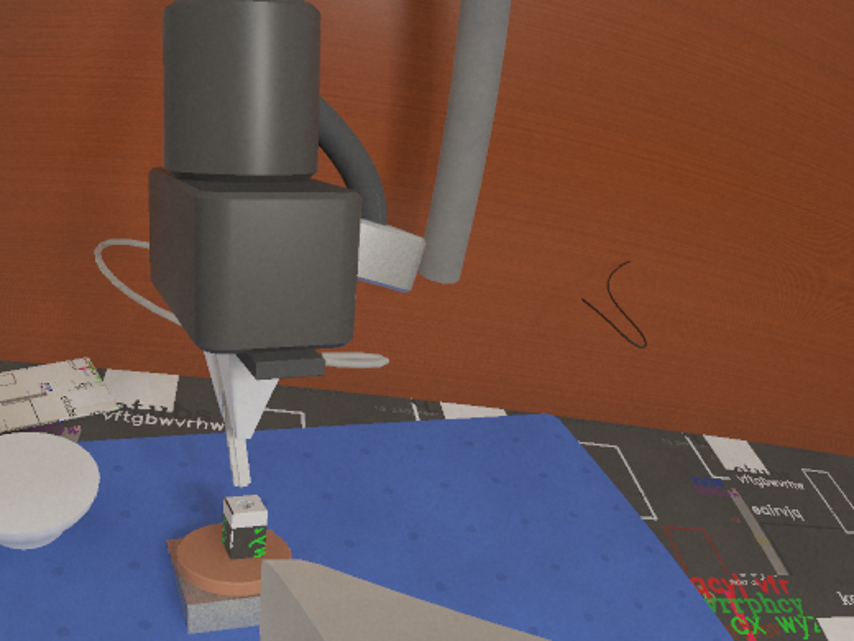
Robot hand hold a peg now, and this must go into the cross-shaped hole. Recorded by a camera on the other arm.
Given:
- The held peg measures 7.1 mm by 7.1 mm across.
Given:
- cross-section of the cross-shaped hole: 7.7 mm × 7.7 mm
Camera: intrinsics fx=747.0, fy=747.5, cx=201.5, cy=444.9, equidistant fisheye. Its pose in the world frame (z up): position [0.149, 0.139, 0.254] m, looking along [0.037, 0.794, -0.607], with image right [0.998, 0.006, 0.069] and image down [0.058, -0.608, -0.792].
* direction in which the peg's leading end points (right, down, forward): [0.14, 0.93, 0.33]
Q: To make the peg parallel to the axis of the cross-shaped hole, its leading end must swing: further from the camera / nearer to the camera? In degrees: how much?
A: 4° further
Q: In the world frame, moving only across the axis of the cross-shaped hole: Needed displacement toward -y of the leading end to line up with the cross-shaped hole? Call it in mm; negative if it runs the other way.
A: -3.2
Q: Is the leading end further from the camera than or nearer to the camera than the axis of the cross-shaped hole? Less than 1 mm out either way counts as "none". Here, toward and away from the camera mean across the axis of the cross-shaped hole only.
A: nearer
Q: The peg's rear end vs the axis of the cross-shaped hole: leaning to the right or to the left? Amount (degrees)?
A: 10° left
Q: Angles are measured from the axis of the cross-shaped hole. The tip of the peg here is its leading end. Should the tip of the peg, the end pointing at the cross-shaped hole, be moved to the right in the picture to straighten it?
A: No
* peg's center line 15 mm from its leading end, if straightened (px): x=243, y=451
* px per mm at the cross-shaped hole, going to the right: 2.3
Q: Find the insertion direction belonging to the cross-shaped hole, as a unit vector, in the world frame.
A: [0.05, -0.23, -0.97]
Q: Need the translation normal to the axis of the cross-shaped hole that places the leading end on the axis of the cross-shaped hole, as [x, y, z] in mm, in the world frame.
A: [2.1, 3.2, -0.6]
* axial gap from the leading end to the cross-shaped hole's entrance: 11.7 mm
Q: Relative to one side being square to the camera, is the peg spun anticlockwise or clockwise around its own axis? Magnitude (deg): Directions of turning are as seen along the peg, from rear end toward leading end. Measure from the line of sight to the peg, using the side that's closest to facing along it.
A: Hard to tell from this view: probably between 18° clockwise and 28° anticlockwise. A closer look or another angle would help.
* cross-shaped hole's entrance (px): x=245, y=504
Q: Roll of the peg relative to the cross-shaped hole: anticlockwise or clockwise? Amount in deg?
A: Hard to tell from this view: probably between 37° clockwise and 9° anticlockwise. I'd look again from closer, or from another side.
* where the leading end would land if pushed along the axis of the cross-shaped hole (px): x=240, y=507
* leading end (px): x=242, y=483
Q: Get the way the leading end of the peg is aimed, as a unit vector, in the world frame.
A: [0.21, -0.31, -0.93]
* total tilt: 10°
